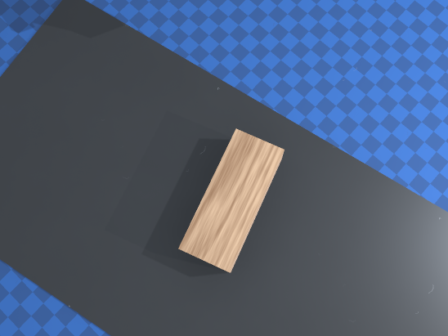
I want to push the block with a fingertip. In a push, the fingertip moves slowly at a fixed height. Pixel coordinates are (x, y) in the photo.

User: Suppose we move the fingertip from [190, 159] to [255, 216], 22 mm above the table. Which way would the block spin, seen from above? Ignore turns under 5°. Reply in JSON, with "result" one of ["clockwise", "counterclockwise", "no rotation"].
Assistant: {"result": "clockwise"}
